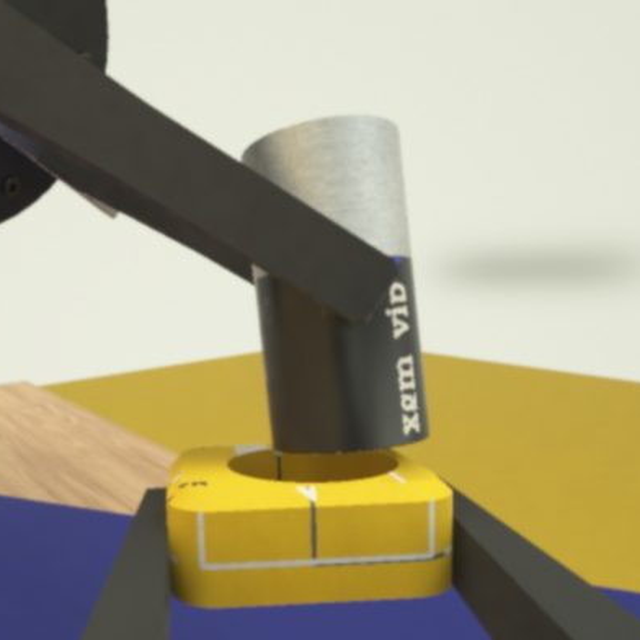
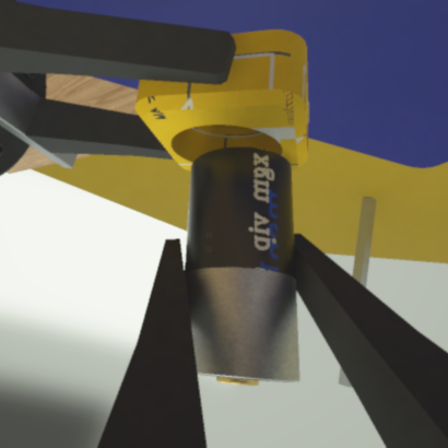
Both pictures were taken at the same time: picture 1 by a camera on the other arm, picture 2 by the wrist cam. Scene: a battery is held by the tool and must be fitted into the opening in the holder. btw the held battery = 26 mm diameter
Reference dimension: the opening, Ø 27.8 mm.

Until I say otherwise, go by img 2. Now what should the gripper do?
Tilt the battery's back end 3 degrees left and 5 degrees farther from the camera, pivoting on its leading end. Move the battery 4 mm left and 6 mm closer to the camera. Then push it straight in.
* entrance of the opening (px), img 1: [310, 462]
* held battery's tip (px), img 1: [349, 442]
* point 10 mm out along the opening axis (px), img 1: [309, 402]
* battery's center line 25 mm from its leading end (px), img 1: [333, 295]
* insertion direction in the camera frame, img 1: [0.04, 0.99, 0.10]
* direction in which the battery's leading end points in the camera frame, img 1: [0.11, 0.99, 0.03]
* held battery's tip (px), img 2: [240, 169]
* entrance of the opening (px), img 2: [225, 149]
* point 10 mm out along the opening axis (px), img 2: [222, 187]
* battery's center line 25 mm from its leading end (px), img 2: [239, 263]
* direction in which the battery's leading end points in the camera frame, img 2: [0.08, -0.92, 0.38]
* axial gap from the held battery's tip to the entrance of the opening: 2 mm
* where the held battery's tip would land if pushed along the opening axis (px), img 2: [240, 160]
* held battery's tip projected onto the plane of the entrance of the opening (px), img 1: [349, 456]
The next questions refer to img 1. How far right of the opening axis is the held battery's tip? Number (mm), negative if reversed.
+6
